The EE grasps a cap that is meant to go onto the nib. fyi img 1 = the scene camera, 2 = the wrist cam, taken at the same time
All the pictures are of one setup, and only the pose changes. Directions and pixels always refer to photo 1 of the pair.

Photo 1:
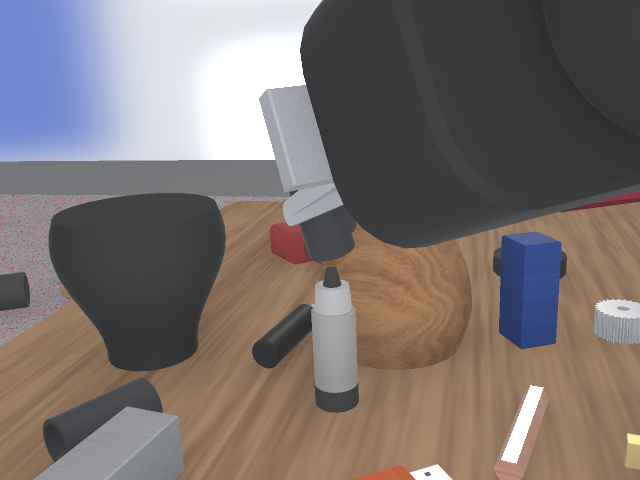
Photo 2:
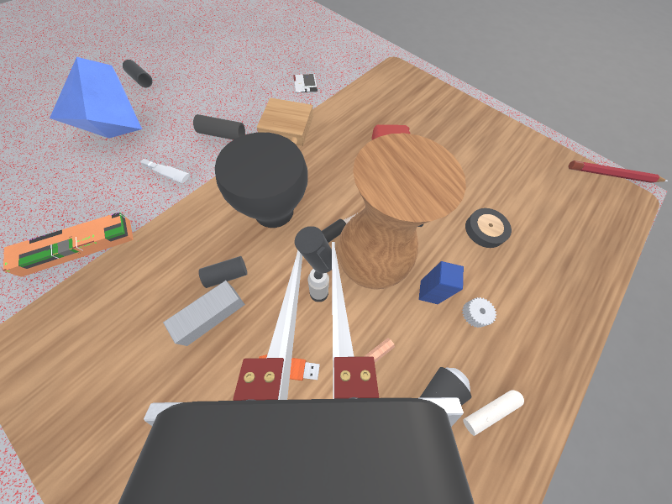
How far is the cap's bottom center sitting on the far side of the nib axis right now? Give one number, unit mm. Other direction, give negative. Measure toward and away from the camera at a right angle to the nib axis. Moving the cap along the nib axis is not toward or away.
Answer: 7.6
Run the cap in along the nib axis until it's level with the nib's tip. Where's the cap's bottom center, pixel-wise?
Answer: (332, 262)
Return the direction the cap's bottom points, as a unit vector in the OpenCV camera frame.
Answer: [0.27, 0.88, 0.39]

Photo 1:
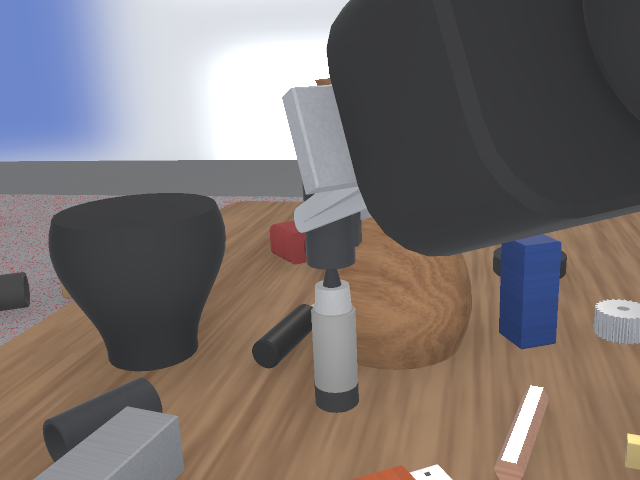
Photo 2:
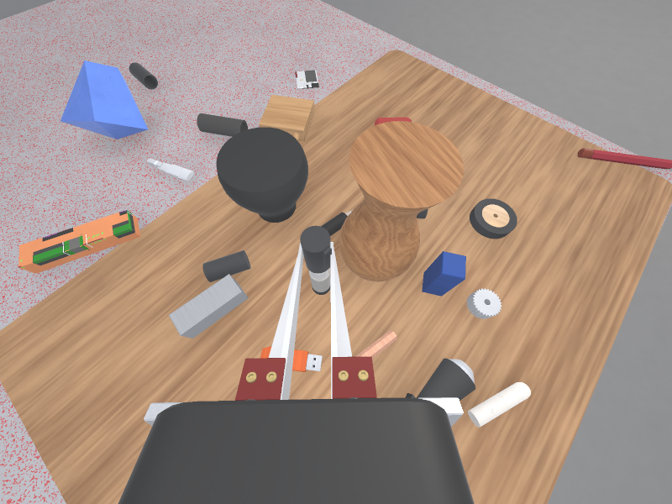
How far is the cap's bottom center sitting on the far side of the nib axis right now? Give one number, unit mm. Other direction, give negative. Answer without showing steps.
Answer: 0.0
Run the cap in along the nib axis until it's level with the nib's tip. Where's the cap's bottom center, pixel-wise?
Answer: (331, 268)
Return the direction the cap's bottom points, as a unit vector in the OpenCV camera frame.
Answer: [0.05, 0.96, 0.27]

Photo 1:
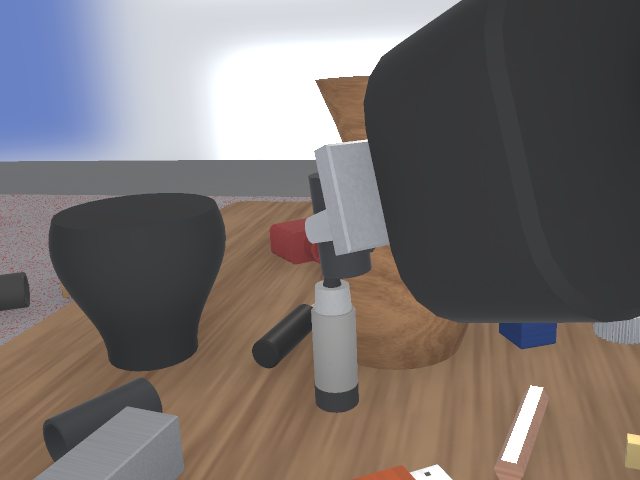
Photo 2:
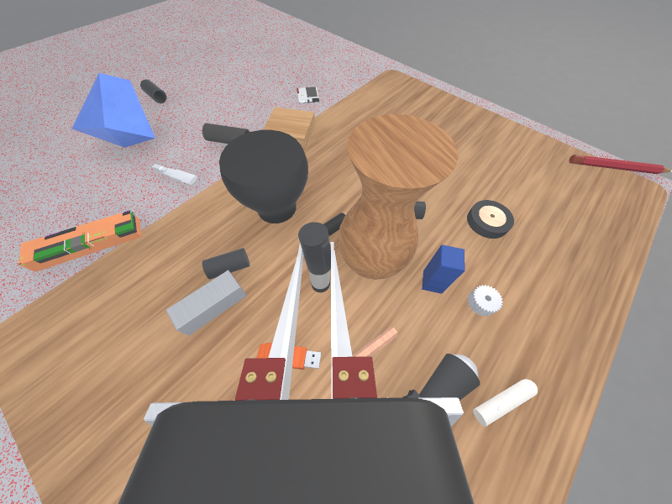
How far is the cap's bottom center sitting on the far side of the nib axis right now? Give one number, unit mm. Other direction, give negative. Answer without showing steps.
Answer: -6.6
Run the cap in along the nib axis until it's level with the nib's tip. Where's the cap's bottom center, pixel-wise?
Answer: (346, 273)
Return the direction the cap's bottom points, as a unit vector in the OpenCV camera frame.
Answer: [0.13, 0.96, 0.24]

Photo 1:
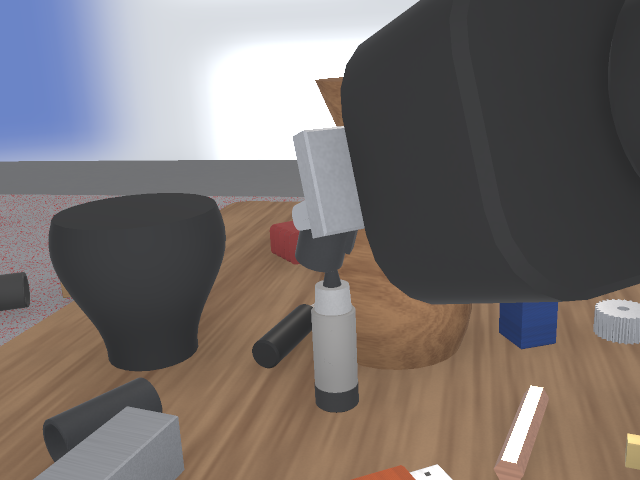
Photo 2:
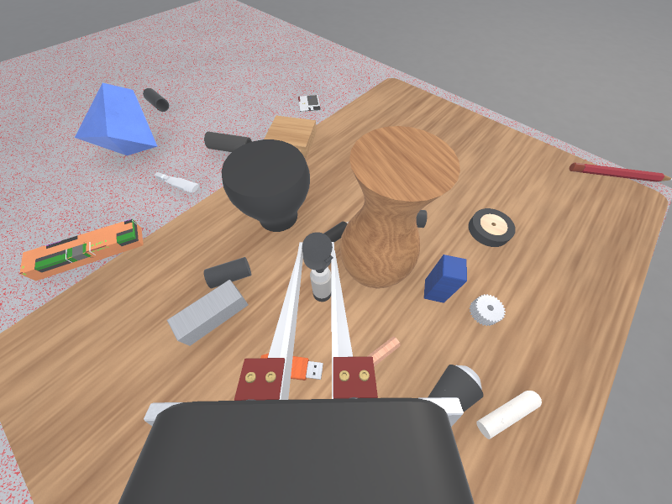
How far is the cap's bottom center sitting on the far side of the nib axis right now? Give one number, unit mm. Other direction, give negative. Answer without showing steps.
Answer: 2.7
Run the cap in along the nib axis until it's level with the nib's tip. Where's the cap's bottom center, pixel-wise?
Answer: (319, 266)
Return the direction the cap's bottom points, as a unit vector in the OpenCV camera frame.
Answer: [-0.19, 0.85, 0.49]
